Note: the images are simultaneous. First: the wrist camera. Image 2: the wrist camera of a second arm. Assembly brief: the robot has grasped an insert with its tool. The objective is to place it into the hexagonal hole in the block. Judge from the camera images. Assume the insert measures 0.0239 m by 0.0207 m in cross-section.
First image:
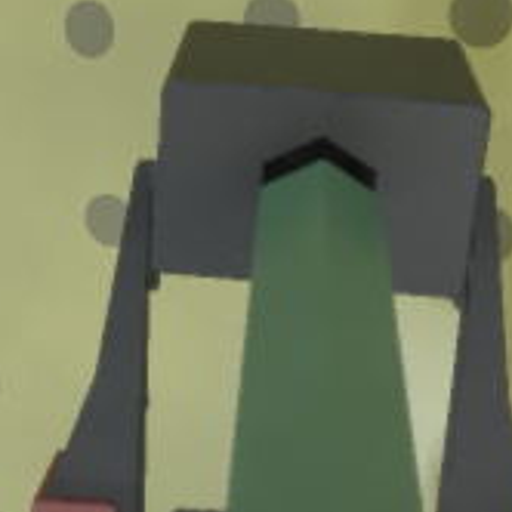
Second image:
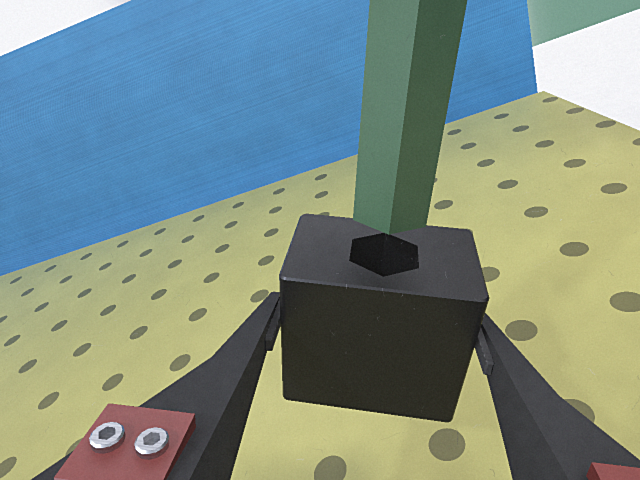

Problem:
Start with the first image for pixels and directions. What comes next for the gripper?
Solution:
It's lined up and straight, so slide it straight in.
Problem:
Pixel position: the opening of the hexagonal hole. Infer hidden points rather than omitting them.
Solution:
x=316, y=198
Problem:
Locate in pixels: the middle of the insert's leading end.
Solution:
x=316, y=224
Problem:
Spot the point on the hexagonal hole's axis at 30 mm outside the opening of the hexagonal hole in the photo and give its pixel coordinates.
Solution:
x=317, y=256
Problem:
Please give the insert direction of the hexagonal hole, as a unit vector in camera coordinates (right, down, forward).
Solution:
[0.11, -0.40, 0.91]
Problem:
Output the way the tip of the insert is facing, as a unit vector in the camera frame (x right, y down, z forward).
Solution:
[0.11, -0.40, 0.91]
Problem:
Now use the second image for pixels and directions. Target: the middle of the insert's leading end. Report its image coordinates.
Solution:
x=389, y=212
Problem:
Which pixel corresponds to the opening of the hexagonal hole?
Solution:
x=384, y=253
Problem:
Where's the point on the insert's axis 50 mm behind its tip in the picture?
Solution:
x=413, y=27
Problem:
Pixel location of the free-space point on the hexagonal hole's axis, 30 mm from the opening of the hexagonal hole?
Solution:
x=395, y=164
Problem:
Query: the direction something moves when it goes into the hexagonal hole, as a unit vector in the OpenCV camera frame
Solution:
[-0.03, 0.84, 0.55]
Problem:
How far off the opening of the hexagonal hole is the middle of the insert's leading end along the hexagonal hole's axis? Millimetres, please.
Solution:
14.4 mm
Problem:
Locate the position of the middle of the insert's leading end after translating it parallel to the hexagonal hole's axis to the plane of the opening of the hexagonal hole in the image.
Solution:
x=384, y=253
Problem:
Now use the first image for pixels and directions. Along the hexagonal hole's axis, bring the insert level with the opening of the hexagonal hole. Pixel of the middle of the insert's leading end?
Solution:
x=316, y=198
